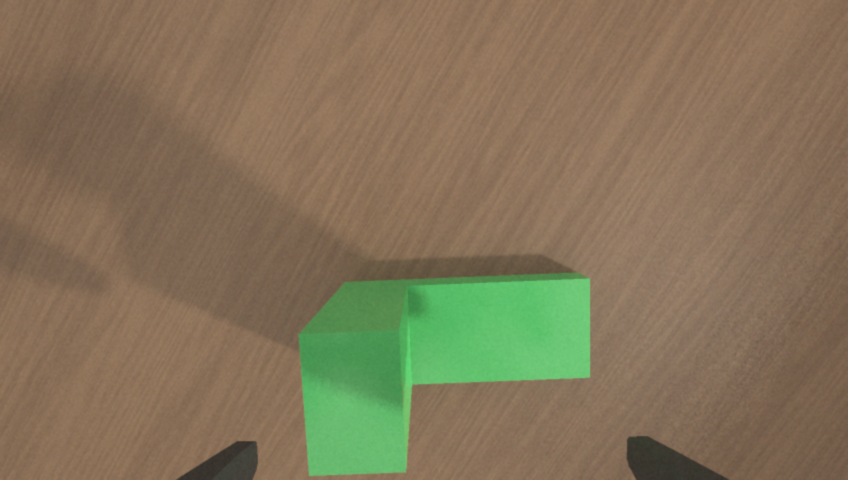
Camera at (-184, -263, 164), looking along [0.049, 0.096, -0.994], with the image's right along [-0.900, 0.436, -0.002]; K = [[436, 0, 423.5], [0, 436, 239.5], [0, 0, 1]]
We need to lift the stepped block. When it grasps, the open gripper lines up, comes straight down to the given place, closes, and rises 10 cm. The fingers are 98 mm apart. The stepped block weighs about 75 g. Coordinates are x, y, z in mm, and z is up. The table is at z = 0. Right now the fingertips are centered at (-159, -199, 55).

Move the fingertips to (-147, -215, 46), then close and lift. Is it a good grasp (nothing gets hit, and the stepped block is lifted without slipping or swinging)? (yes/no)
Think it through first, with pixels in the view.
Open fingertips: (205, 404) and (550, 400)
Their height above the table: 46 mm
Way in: clear.
The fingers overlap it by 16 mm from their tips.
Width at the pads: 24 mm
Once gripped, the pads press on it head-on.
Weight: about 75 g
Center of mass: (417, 345), 17 mm horizontally from the middle of where it's gripped
The pads can hold that.
Answer: yes
